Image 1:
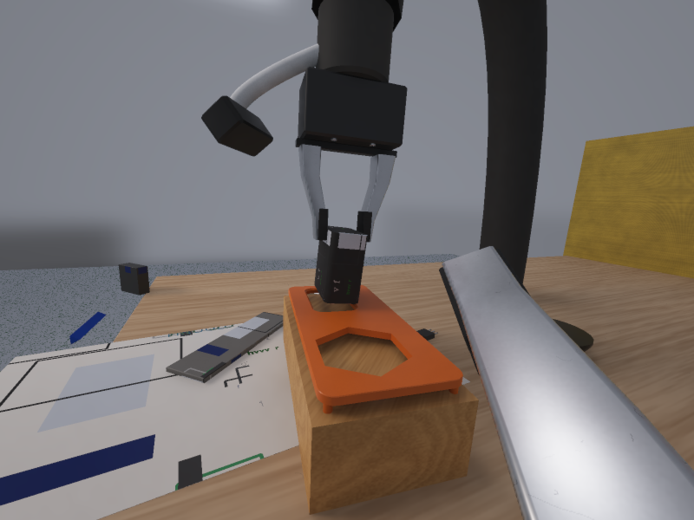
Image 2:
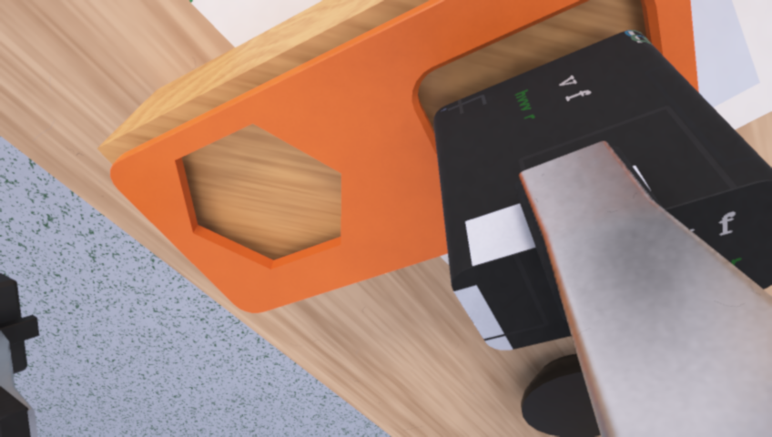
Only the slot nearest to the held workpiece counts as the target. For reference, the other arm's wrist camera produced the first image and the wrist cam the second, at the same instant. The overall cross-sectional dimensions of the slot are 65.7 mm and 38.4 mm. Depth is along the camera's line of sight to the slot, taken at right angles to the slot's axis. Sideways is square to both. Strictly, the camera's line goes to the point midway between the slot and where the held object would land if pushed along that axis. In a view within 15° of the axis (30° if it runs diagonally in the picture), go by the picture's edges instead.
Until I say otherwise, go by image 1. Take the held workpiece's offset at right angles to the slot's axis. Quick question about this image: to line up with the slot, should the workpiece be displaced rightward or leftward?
It should be displaced leftward.
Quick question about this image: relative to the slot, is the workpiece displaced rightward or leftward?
It's displaced rightward.
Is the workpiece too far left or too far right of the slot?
right
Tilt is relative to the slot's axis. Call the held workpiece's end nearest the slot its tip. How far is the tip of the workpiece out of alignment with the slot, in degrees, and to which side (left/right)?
4.4 degrees, left
